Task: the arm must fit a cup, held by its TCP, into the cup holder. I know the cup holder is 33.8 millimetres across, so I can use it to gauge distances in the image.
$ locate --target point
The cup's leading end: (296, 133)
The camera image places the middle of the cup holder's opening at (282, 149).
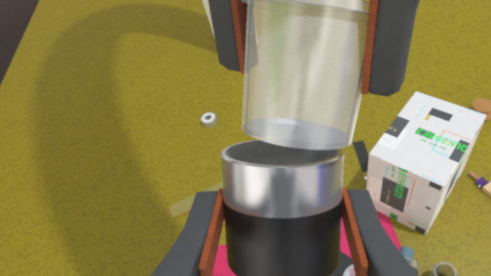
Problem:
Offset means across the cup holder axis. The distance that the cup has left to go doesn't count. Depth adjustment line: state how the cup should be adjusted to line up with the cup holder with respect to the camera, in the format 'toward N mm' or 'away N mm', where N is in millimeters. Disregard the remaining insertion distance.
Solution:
away 7.6 mm

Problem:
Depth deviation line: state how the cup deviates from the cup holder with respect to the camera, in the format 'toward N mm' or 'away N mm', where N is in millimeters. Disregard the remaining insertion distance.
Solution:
toward 7.6 mm

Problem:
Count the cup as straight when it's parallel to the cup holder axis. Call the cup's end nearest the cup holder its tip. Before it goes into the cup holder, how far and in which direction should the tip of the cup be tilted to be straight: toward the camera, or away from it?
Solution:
3° toward the camera

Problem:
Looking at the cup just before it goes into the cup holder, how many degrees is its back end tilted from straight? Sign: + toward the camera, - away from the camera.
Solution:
+3°
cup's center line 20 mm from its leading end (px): (306, 57)
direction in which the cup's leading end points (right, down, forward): [-0.12, 0.93, 0.34]
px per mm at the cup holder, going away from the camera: 0.8
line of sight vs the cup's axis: 77°
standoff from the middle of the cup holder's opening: 6.4 mm
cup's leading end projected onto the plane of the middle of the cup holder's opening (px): (296, 156)
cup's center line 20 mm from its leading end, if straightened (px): (296, 56)
